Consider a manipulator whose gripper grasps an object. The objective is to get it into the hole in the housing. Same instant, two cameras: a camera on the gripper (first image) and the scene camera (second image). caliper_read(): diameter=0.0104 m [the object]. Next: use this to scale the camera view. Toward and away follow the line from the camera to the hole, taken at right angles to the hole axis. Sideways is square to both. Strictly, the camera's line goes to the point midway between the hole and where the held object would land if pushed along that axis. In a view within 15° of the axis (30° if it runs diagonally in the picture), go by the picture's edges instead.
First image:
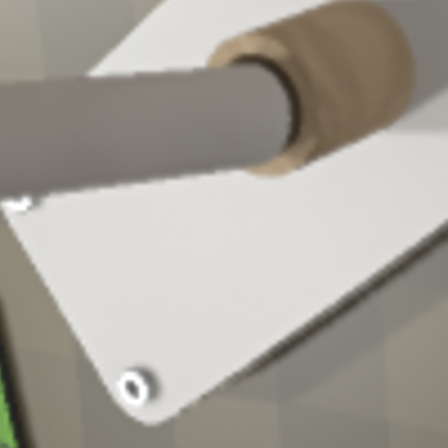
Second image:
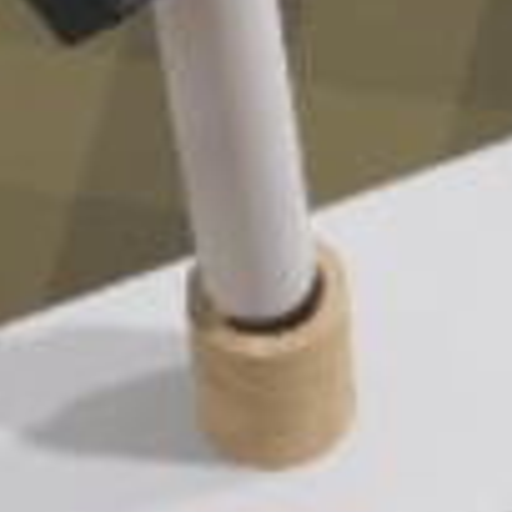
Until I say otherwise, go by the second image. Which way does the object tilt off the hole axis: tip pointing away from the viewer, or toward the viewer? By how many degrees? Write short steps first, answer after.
If it were straight, the object would be seen about 37° from end-on
It's seen about 27° from end-on
Its back end leans 37 - 27 = 10° toward the viewer, so its tip points away from the viewer
=> Away, 10°
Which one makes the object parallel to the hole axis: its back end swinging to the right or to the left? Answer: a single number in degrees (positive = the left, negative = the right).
-2
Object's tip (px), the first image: (249, 116)
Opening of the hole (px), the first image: (258, 106)
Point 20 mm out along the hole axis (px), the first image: (130, 157)
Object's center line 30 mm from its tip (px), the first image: (38, 138)
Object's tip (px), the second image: (257, 268)
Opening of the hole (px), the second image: (266, 289)
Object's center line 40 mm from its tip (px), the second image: (224, 60)
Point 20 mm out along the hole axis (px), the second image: (254, 154)
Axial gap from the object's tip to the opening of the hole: 2.5 mm
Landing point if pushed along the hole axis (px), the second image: (259, 285)
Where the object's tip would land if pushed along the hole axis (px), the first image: (263, 110)
